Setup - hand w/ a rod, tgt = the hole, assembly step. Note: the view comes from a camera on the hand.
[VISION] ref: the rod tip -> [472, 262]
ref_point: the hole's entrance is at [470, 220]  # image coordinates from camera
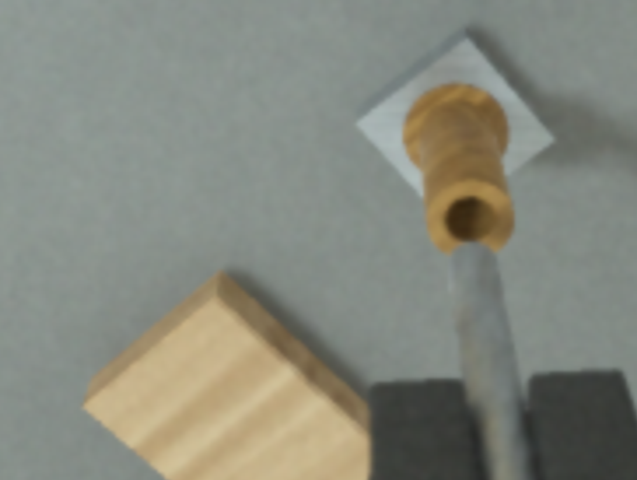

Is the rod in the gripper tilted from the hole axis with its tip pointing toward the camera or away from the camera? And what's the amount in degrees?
Toward, 1 degree
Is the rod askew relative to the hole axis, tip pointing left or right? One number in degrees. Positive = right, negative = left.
0
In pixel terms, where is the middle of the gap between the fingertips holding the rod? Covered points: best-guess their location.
[496, 407]
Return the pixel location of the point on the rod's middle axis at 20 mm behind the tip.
[489, 367]
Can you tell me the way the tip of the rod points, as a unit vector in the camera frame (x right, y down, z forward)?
[0.00, -0.34, 0.94]
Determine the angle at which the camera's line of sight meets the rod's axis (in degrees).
31 degrees
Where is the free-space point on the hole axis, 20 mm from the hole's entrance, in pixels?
[486, 311]
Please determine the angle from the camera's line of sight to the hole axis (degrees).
29 degrees
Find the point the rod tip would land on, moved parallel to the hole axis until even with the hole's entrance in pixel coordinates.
[465, 222]
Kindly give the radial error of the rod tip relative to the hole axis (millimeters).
1 mm
